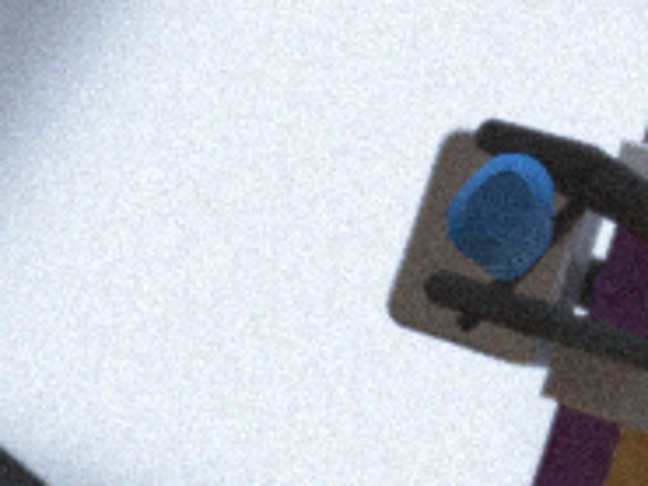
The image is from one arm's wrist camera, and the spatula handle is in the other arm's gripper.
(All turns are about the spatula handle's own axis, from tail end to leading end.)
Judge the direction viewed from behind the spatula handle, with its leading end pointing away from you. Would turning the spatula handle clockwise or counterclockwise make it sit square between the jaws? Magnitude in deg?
clockwise, 26 degrees
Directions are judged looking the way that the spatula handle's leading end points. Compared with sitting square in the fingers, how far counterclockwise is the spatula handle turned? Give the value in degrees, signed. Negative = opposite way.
26
